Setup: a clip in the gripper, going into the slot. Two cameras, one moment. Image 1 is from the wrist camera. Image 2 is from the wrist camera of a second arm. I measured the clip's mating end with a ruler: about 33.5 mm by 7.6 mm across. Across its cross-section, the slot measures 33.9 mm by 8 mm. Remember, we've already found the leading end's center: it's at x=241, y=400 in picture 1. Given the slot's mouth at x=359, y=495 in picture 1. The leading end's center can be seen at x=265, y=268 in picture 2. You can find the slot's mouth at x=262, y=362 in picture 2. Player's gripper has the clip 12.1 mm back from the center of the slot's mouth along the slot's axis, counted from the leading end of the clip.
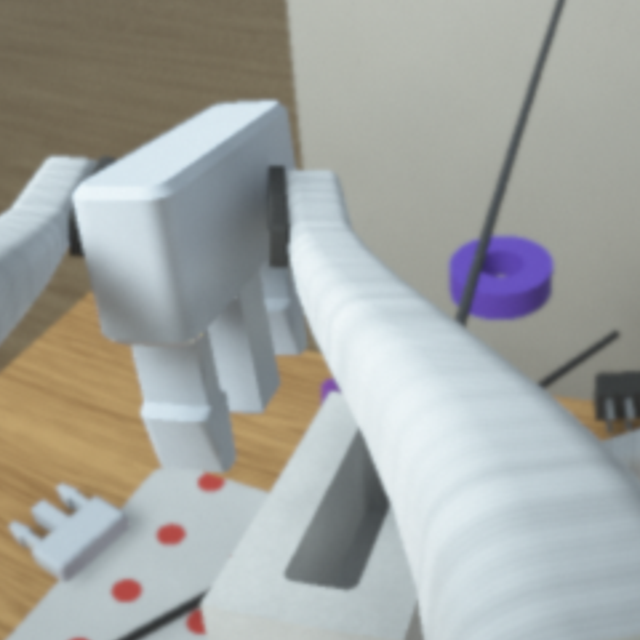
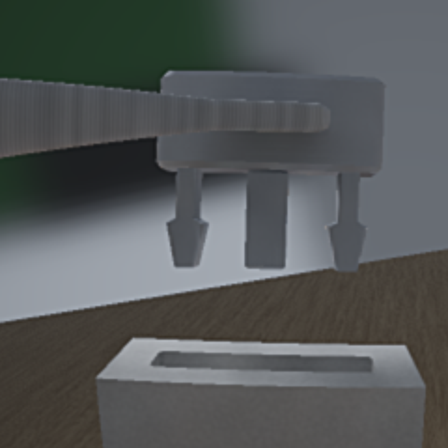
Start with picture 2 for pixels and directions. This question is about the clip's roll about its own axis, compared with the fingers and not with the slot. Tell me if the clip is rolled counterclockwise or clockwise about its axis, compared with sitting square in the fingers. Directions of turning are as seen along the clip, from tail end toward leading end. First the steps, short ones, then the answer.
Across its leading end, its midline runs from x=177, y=265 to x=355, y=270
Square in the fingers, that would run from x=177, y=267 to x=347, y=268
So it's rolled about 19° clockwise
So: clockwise
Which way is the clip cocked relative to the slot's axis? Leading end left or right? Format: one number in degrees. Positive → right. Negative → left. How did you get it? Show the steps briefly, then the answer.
Leading end at x=265, y=268
30 mm back along its center line: x=273, y=90
If it were straight, that would be at x=272, y=87
The difference has a component of 0.9 px right
At about 5.97 px/mm, that's 0.9 / 5.97 = 0.2 mm
Its tail end leans asin(0.2 / 30) = 0° that way
So: 0
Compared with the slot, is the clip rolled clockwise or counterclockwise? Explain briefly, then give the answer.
Across its leading end, its midline runs from x=177, y=265 to x=355, y=270
Matched to the slot, that would run from x=178, y=265 to x=355, y=270
So it's rolled about 2° counterclockwise
So: counterclockwise
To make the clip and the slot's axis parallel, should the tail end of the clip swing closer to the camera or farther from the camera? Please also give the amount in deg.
closer, 6 degrees
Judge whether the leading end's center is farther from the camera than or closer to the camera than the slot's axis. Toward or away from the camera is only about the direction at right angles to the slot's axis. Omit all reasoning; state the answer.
farther
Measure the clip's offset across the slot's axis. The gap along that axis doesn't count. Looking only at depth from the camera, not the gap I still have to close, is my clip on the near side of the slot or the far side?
It's on the far side.
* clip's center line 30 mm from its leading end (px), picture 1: x=195, y=156
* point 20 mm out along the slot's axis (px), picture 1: x=353, y=353
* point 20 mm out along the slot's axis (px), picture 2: x=263, y=229
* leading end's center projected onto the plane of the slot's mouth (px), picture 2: x=265, y=337
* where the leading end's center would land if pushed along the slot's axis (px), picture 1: x=250, y=481
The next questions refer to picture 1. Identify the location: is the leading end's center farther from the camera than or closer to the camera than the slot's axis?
farther
